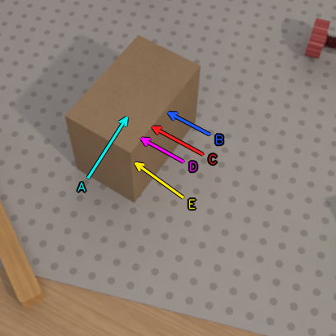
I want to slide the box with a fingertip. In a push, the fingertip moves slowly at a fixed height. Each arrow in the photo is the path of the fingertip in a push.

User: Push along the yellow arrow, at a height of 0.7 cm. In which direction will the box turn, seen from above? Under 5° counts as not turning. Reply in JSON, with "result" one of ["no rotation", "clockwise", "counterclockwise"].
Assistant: {"result": "clockwise"}
